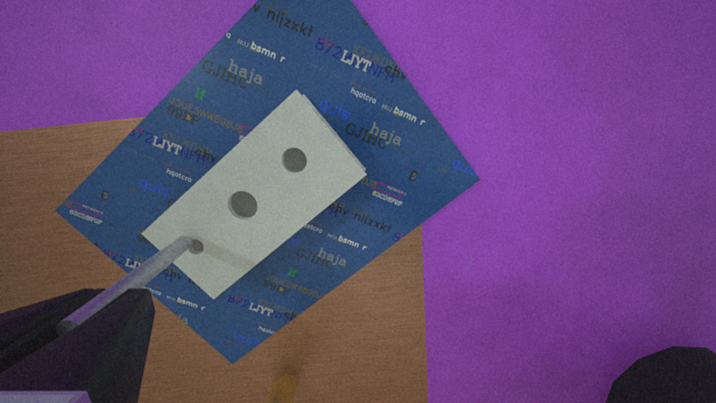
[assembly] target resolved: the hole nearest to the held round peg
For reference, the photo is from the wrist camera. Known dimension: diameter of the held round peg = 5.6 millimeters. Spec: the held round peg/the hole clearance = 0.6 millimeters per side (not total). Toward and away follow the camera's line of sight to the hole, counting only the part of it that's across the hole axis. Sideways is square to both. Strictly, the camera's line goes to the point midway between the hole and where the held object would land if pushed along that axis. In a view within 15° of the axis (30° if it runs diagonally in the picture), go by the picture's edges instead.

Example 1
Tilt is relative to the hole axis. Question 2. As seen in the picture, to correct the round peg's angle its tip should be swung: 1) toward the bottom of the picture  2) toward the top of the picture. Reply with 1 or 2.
1
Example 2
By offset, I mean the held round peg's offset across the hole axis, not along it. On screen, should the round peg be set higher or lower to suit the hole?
lower
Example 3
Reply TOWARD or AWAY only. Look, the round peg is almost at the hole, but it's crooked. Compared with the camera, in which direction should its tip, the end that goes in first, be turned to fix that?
TOWARD
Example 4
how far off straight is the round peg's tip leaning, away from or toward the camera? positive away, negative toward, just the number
+2°
